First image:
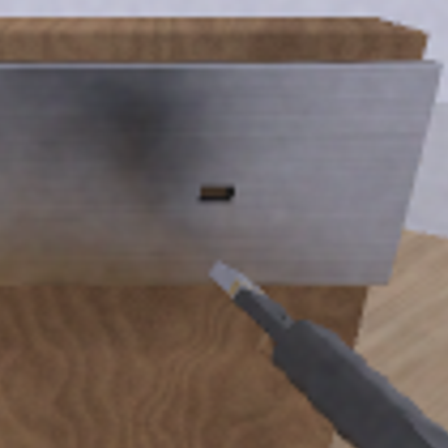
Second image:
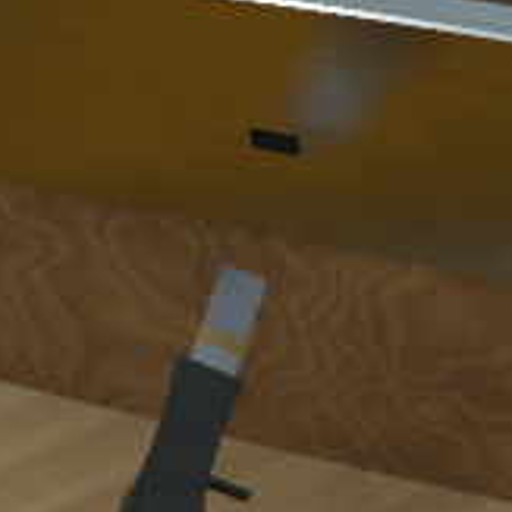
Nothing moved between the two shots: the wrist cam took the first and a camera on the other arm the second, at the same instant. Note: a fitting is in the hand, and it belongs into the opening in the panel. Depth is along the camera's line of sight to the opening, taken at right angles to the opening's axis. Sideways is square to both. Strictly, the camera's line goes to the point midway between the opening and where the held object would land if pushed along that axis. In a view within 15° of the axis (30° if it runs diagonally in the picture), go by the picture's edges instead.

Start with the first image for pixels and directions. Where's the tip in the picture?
x=224, y=272

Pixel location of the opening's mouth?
x=216, y=194

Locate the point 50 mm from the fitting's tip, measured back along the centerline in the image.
x=369, y=412

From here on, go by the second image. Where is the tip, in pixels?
x=242, y=276

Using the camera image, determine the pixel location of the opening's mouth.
x=274, y=142

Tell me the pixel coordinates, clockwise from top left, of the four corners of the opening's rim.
x=249, y=127, x=298, y=136, x=300, y=156, x=252, y=147

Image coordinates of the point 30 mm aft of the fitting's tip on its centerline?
x=166, y=500

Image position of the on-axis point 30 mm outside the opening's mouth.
x=174, y=346

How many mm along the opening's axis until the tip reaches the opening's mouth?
12 mm

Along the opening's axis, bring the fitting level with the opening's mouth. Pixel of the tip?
x=279, y=199

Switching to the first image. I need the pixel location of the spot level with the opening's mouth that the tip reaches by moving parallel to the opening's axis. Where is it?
x=206, y=248

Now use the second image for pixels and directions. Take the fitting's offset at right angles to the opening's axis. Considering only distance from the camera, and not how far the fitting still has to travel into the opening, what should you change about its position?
Move it closer to the camera

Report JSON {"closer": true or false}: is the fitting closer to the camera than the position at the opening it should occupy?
{"closer": false}

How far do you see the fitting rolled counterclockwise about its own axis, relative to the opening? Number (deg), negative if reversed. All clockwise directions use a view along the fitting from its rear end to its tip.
-25

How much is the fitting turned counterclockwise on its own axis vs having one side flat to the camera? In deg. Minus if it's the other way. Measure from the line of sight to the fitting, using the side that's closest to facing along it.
-6

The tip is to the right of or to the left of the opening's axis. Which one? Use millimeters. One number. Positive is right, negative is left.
3

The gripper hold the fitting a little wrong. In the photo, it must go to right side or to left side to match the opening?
Left side

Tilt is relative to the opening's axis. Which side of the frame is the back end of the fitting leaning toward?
Right

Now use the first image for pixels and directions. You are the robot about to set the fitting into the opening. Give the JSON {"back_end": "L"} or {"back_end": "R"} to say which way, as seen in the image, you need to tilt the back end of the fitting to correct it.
{"back_end": "L"}
